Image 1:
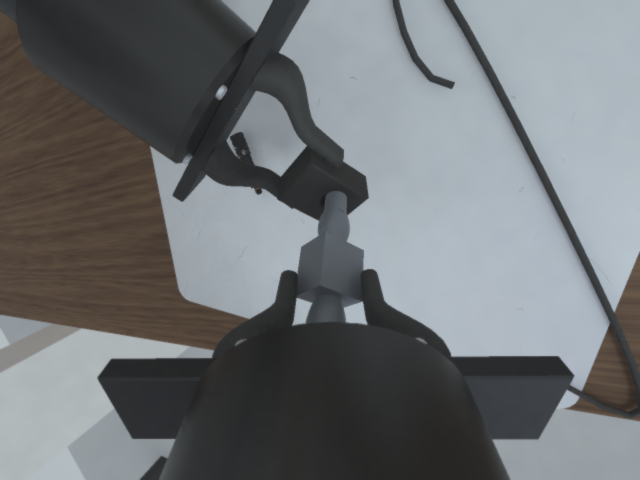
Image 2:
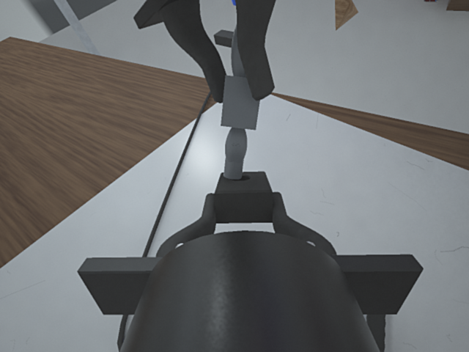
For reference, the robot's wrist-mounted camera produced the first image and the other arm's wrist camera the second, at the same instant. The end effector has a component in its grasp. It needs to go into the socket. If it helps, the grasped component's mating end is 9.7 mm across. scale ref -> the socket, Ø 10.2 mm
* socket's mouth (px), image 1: (331, 202)
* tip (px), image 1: (336, 197)
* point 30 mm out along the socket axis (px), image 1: (333, 255)
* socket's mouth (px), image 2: (240, 177)
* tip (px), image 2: (232, 176)
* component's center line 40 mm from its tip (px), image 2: (241, 97)
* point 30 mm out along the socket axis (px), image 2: (238, 119)
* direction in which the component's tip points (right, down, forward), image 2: [-0.12, 0.95, 0.29]
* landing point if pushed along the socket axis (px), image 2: (232, 178)
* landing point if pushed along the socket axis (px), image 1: (336, 196)
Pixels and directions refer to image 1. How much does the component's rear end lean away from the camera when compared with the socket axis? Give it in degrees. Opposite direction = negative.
7
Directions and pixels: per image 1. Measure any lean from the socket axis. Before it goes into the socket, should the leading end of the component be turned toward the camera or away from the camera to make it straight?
away
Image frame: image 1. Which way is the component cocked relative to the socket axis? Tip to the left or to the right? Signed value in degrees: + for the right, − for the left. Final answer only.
5
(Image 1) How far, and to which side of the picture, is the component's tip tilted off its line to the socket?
5° to the right
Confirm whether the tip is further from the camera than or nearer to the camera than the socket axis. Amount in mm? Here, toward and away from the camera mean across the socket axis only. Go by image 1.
nearer, 3.5 mm
